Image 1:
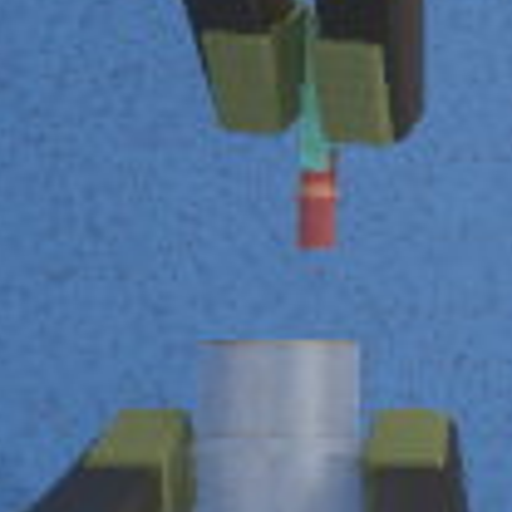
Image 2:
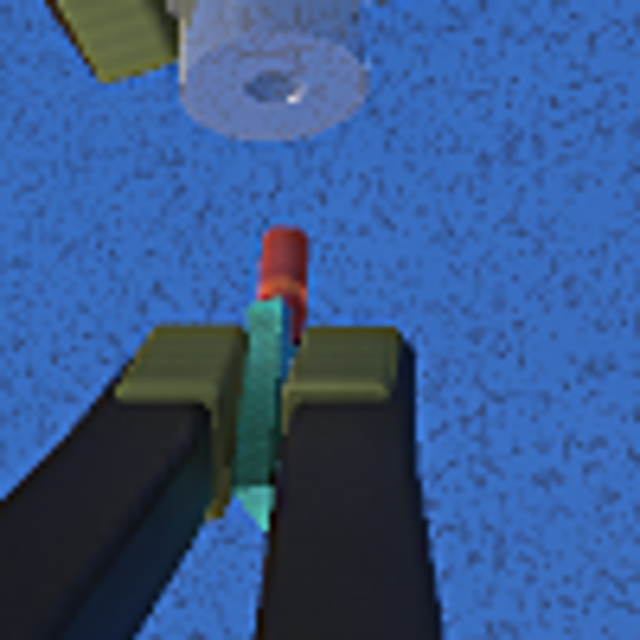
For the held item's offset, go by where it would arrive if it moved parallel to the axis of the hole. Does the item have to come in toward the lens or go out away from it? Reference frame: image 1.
in

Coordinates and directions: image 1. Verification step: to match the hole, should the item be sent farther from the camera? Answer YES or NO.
NO

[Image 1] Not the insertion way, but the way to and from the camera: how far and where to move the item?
7.7 mm closer to the camera

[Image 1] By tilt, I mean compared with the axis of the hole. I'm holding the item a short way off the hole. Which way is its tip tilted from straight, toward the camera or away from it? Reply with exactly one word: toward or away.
away

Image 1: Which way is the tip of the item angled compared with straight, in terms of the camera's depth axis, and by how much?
Away from the camera, 9°

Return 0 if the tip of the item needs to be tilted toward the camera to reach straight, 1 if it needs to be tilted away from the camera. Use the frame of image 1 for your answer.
0

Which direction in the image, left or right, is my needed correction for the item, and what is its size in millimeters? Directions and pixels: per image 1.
Left, 4.1 mm
